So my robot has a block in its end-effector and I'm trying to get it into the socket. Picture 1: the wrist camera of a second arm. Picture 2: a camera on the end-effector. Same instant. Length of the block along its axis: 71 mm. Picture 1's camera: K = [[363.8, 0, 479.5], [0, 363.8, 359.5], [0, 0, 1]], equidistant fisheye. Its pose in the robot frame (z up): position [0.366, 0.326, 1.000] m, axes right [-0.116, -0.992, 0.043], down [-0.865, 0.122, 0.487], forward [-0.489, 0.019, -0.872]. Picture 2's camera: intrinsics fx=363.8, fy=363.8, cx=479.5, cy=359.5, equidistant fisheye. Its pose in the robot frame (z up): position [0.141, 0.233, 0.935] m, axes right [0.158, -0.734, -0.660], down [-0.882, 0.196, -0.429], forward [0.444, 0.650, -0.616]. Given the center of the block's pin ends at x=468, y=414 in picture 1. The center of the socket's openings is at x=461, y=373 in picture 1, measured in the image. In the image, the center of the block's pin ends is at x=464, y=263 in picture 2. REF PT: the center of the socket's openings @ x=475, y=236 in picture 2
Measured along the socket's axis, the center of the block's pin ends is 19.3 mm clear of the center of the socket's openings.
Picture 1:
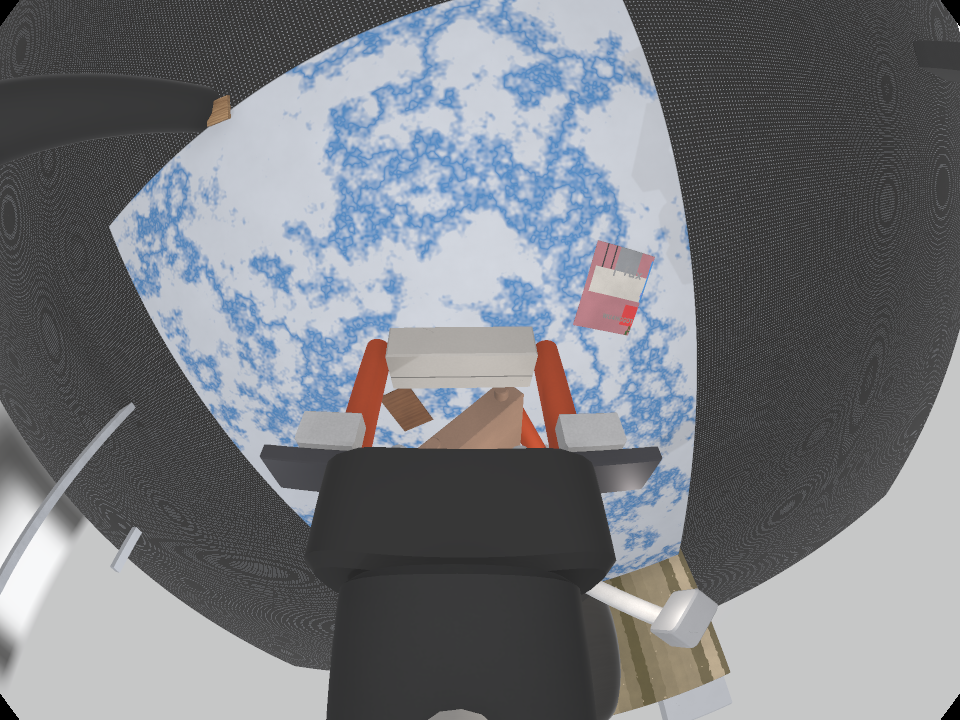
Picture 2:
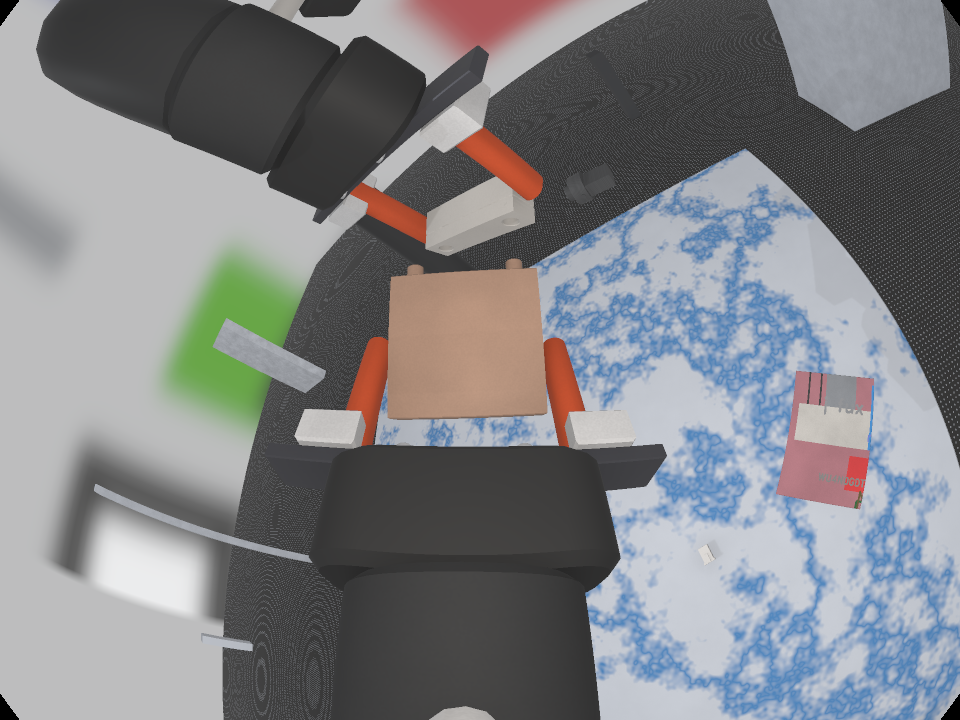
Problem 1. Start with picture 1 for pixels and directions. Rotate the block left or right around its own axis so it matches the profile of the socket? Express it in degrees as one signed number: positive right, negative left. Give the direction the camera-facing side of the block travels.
-41

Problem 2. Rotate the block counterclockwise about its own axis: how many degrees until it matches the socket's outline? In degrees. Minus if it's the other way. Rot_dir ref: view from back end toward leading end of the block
41

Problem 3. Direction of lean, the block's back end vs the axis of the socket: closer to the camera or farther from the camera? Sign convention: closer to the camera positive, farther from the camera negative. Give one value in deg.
4

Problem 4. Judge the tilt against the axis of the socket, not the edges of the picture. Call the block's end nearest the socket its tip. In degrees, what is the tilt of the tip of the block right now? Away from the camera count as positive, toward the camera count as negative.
+4°
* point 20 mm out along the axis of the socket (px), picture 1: x=461, y=396

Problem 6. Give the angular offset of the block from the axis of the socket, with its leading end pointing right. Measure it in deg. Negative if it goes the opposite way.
-6

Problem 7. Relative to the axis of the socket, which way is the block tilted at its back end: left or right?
right
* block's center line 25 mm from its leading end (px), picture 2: x=465, y=313
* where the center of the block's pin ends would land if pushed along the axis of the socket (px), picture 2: x=464, y=227
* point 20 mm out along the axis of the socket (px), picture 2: x=476, y=272
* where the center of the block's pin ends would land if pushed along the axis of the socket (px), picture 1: x=469, y=393

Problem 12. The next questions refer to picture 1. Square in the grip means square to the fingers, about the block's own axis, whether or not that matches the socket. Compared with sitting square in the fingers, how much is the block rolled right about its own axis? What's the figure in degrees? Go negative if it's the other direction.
-5
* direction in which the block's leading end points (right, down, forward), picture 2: [-0.03, -0.98, 0.20]

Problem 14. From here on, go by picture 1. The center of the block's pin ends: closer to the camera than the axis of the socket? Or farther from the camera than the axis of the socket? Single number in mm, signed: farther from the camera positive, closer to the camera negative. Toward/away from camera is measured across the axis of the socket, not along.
-11

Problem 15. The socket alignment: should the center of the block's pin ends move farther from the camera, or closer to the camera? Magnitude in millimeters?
11 mm farther

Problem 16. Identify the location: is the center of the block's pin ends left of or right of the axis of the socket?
right

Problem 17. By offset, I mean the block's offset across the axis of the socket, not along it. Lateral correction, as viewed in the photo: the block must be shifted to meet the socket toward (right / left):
Left
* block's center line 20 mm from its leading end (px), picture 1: x=471, y=434
